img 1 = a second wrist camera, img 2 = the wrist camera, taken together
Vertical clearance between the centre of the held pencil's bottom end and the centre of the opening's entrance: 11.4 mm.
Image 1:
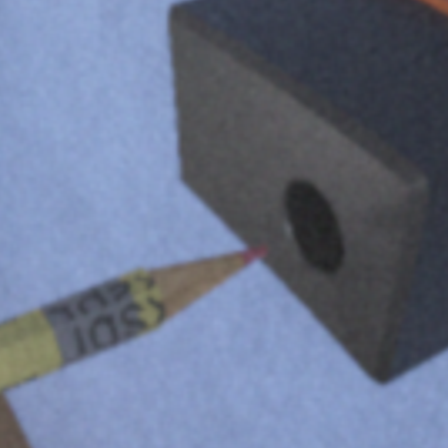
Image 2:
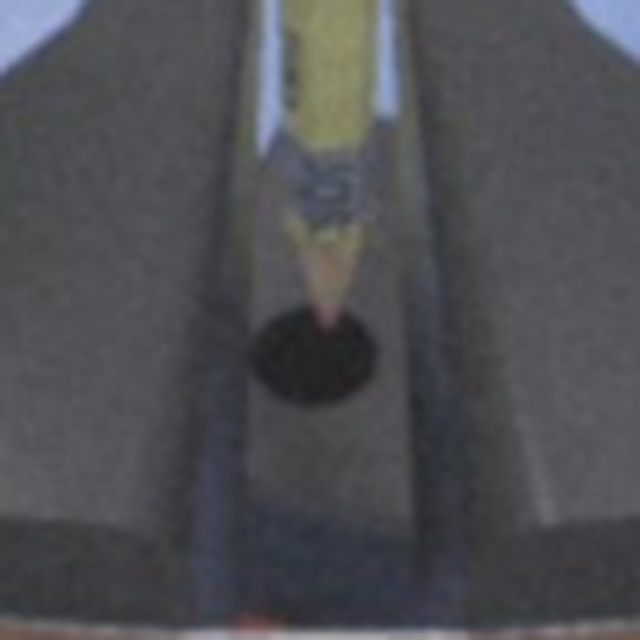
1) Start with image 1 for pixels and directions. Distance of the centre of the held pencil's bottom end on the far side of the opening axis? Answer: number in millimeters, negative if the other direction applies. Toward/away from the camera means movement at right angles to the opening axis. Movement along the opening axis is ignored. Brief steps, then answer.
Image 1: leading end at (266, 248), opening at (311, 228)
Image 2: leading end at (328, 325), opening at (314, 353)
Let g be the gap along the axis, d the offset away from image 1's camera, and s the offset downward in image 1
s ≈ 0.0 mm
In image 1 it looks 7.8 mm out along the axis: 0.85 g + 0.52 d = 7.8
In image 2 it looks 1.7 mm across the axis (right is positive): -0.46 d - 0.89 s = 1.7
Solving: g = 11.4 mm, d = -3.7 mm
Answer: -3.7
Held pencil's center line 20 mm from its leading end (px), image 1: (155, 295)
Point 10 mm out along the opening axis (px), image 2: (313, 309)
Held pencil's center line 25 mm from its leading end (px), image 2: (328, 195)
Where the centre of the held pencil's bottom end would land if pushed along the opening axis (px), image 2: (328, 374)
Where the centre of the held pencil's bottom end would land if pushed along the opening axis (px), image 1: (322, 224)
